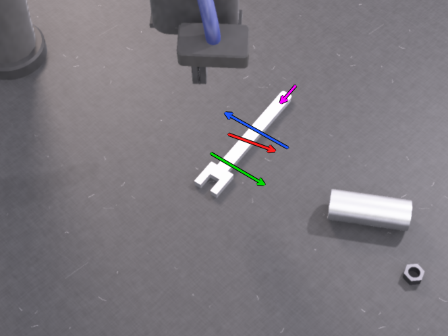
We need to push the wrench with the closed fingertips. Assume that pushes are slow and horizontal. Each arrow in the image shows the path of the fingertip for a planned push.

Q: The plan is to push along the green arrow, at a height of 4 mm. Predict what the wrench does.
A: It slides, and turns counterclockwise by about 40° (seen from above).
